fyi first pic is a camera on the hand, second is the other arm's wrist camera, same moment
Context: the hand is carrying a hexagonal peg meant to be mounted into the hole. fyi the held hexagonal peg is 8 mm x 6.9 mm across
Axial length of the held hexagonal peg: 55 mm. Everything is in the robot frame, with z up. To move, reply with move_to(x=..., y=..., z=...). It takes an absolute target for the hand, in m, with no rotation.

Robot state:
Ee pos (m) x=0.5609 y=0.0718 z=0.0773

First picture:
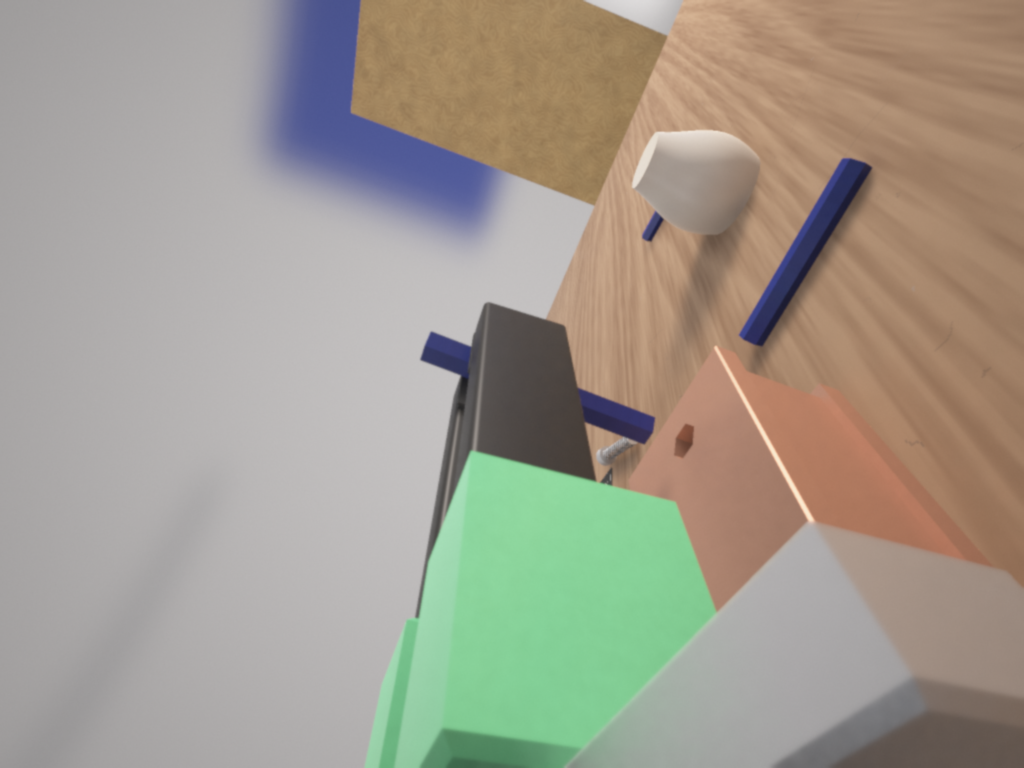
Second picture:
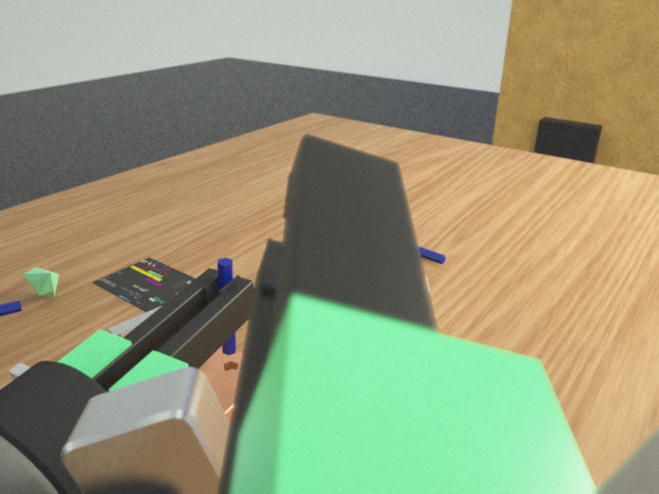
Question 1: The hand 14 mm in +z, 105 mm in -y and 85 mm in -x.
move_to(x=0.4759, y=-0.0332, z=0.0913)

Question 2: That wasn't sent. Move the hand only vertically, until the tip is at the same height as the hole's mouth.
move_to(x=0.5609, y=0.0718, z=0.0693)
